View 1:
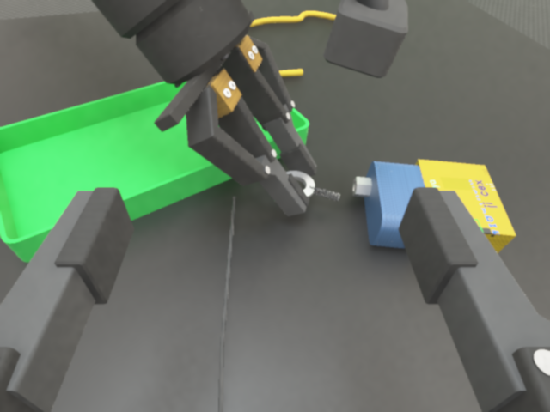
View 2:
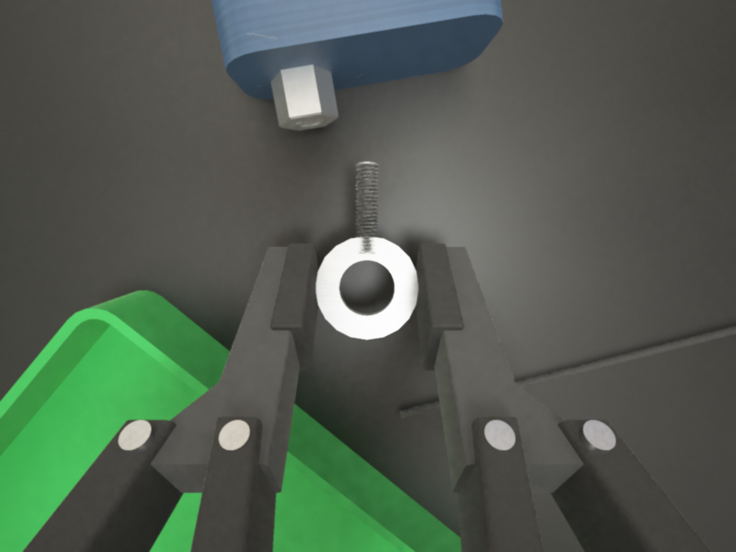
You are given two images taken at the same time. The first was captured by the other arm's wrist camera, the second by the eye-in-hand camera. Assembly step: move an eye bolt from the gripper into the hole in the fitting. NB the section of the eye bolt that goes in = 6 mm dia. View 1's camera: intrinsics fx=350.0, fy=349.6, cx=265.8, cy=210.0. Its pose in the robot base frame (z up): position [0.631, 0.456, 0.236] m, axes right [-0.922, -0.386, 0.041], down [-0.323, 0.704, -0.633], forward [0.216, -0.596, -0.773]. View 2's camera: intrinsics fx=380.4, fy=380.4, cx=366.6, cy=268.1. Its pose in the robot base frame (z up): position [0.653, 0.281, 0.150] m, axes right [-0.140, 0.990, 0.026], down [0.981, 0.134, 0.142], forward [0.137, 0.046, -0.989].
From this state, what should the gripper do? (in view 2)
Tilt the eye bolt's tail end 10 degrees right and 6 degrees away from the camera, pivoting on its tip. Move the eye bolt 12.4 mm left. Then slide it straight in.
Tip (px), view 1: [338, 197]
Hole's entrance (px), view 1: [354, 186]
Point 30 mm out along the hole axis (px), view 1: [313, 182]
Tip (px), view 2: [367, 164]
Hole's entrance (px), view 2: [309, 123]
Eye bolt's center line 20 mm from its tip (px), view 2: [367, 244]
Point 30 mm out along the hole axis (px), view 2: [330, 243]
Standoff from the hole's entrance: 12.0 mm
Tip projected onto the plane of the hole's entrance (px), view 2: [359, 114]
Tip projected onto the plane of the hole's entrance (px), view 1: [355, 199]
